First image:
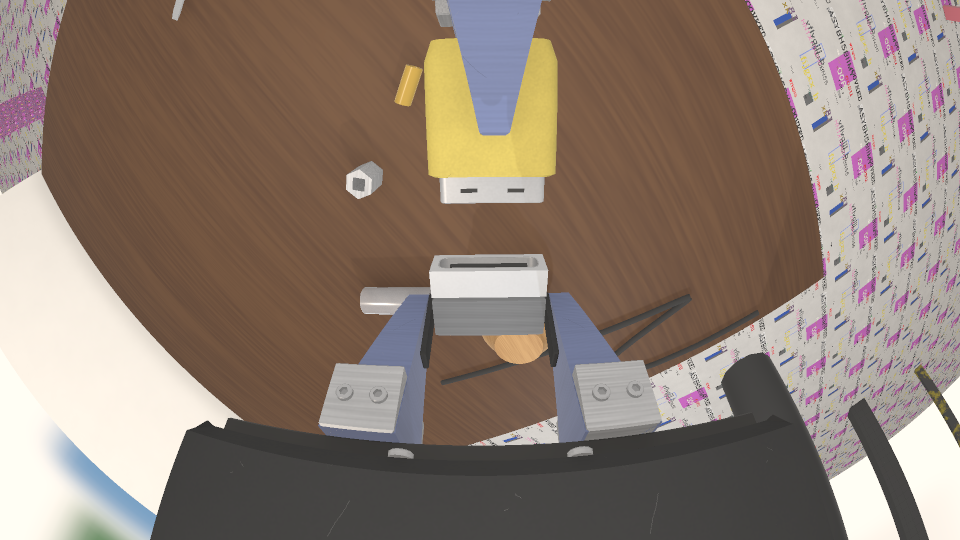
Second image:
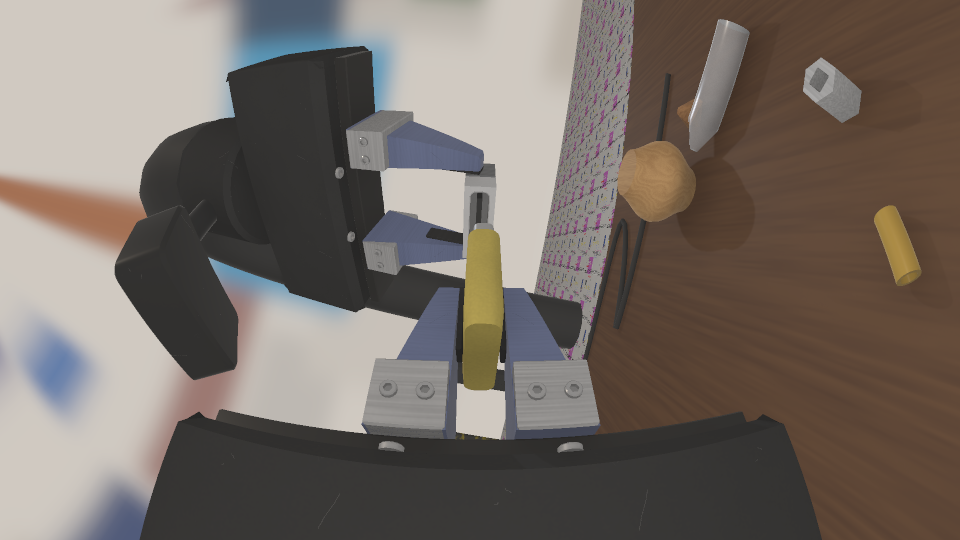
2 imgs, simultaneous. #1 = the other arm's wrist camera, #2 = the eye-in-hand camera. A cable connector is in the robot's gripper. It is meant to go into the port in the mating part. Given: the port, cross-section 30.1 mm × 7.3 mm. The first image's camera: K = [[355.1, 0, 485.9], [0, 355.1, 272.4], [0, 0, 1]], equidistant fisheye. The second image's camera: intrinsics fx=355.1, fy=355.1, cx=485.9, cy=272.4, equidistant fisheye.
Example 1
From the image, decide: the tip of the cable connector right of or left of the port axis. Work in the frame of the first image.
Right
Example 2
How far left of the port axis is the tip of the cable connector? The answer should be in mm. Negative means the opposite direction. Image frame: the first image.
-1.3
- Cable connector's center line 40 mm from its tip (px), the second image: (481, 344)
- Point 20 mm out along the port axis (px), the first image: (487, 198)
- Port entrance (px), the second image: (478, 224)
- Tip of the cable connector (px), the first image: (492, 200)
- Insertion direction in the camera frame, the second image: [-0.01, -0.66, 0.75]
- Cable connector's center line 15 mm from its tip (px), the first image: (491, 149)
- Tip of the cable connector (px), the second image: (481, 256)
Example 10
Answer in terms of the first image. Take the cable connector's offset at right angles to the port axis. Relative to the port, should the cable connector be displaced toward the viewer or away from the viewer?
Toward the viewer
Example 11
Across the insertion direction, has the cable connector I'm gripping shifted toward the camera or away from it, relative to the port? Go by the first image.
It has shifted away from the camera.
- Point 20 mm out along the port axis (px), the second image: (477, 255)
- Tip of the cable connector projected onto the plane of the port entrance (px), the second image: (482, 227)
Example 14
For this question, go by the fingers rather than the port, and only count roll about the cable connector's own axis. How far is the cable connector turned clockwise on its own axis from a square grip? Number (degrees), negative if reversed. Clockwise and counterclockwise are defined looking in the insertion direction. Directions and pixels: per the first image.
+3
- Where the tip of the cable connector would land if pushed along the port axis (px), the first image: (492, 260)
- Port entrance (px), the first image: (488, 262)
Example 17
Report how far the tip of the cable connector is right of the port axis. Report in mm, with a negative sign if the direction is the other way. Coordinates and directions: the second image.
+1.5
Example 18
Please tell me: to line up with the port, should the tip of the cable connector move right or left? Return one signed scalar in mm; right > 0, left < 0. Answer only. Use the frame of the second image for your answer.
-1.5
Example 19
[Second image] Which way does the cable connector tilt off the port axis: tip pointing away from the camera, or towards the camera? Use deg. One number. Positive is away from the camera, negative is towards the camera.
0
